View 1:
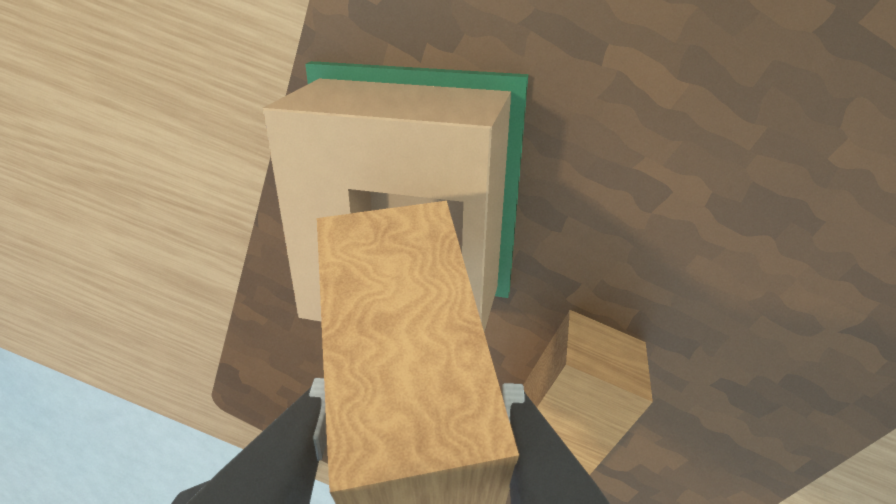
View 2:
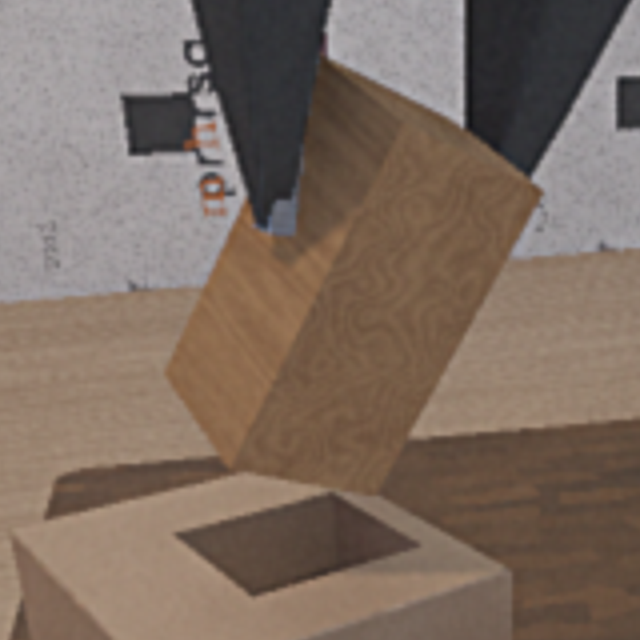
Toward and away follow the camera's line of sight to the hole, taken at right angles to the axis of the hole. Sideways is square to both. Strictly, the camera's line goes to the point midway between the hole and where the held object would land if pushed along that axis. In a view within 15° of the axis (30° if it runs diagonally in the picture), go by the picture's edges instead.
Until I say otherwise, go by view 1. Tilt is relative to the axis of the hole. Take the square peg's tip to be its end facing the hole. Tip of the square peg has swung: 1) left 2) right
1
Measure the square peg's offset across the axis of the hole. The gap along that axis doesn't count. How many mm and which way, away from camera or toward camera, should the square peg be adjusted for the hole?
9 mm away from the camera.
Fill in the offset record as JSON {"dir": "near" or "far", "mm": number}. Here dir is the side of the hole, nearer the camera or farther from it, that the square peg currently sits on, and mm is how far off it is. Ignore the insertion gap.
{"dir": "near", "mm": 9}
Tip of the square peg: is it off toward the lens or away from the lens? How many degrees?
Toward the lens, 4°
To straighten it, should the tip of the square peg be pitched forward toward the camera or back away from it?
The tip should be pitched back away from the camera.
